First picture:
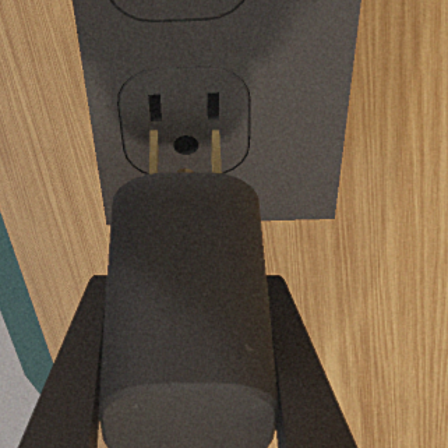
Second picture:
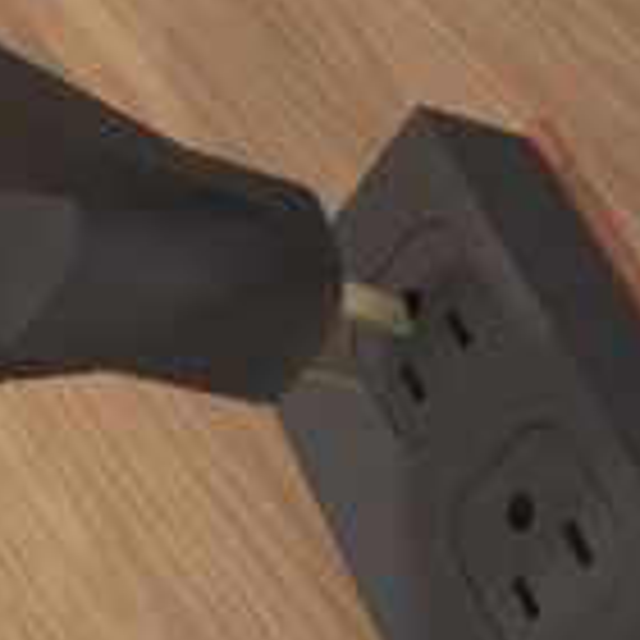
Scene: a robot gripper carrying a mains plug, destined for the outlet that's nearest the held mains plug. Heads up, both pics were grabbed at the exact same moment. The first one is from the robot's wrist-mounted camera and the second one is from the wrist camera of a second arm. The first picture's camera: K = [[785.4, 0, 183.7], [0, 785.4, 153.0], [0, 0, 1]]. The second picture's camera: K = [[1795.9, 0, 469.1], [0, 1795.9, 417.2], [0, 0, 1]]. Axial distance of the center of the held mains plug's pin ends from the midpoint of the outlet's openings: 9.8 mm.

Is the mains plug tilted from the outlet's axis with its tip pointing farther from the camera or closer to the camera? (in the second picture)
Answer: Closer
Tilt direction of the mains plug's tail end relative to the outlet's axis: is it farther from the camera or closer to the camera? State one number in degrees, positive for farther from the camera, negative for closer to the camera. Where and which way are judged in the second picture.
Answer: 5
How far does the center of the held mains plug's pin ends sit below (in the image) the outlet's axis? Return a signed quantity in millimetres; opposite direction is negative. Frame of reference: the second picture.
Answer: -0.4
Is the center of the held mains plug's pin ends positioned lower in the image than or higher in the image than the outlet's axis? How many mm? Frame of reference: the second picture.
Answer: 0.4 mm higher
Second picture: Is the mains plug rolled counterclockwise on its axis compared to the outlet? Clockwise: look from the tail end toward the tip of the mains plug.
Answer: No
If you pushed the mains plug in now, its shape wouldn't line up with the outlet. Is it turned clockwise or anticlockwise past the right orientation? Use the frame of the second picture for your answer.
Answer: It's turned clockwise past it.
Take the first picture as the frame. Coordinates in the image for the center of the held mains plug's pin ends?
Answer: (184, 156)
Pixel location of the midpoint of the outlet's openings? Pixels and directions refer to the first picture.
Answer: (185, 125)
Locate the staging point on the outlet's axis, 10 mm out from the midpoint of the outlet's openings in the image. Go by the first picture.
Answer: (185, 154)
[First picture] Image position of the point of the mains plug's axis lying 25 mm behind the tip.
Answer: (186, 252)
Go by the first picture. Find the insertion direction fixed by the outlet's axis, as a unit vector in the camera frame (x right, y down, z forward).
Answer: [0.00, -0.66, 0.75]
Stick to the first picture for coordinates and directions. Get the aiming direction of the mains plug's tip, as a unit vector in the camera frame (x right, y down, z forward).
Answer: [-0.01, -0.74, 0.67]
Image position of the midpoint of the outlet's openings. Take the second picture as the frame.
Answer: (422, 331)
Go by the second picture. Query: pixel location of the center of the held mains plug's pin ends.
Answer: (375, 320)
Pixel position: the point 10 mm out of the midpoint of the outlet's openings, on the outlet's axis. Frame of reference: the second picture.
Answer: (374, 323)
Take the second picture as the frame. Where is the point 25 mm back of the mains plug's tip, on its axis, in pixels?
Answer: (239, 283)
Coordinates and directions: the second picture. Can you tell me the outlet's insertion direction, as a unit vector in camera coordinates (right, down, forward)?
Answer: [0.72, 0.10, 0.69]
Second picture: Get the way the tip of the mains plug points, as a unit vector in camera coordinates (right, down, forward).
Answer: [0.76, 0.18, 0.62]
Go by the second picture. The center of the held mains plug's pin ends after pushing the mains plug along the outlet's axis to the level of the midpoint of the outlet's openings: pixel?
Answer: (421, 329)
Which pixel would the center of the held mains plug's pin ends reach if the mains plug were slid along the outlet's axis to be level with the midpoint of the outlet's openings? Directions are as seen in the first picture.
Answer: (184, 126)
